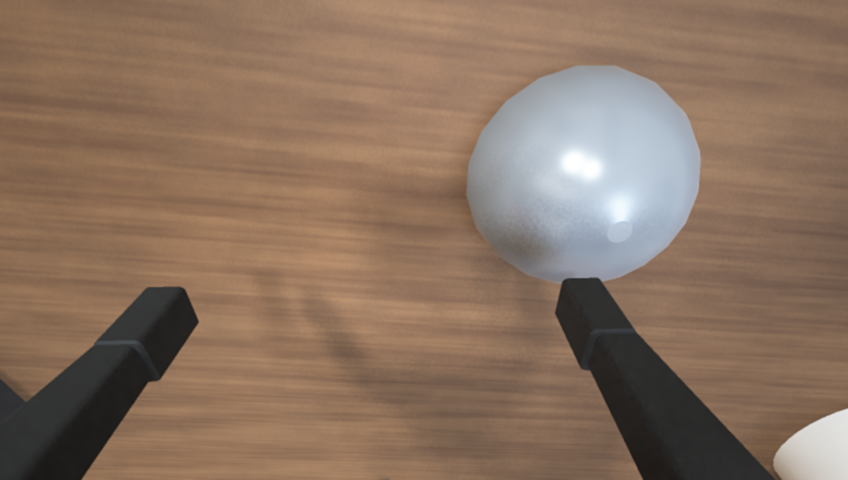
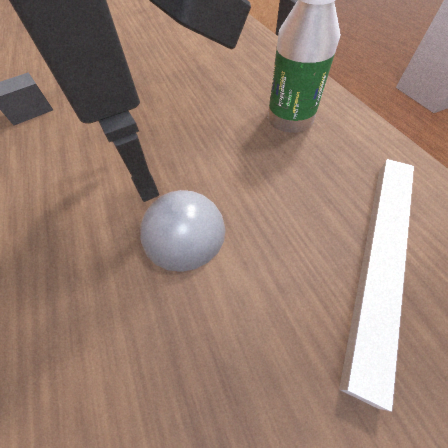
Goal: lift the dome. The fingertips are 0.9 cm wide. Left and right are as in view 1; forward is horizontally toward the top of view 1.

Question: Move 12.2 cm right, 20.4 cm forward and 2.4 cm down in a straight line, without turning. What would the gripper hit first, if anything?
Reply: Nothing
